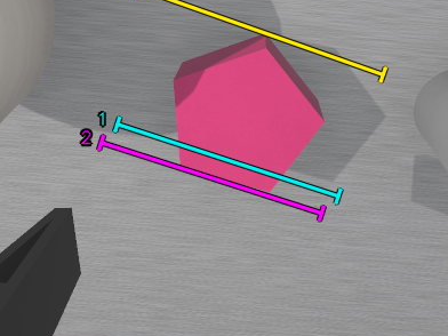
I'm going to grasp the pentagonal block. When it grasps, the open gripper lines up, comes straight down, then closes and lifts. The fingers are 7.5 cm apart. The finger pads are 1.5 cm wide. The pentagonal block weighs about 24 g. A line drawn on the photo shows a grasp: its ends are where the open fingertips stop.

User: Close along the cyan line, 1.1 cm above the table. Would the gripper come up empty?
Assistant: No
